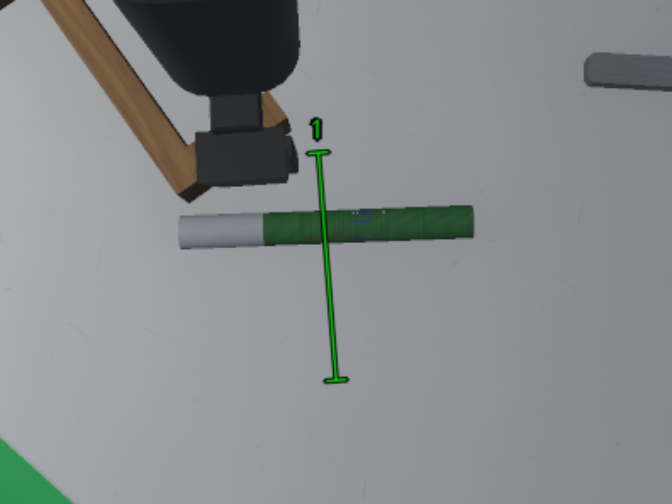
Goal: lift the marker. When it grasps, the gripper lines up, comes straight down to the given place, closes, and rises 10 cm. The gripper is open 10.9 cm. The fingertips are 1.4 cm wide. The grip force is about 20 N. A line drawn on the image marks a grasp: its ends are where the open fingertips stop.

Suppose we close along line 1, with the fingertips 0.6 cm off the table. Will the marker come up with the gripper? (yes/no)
yes
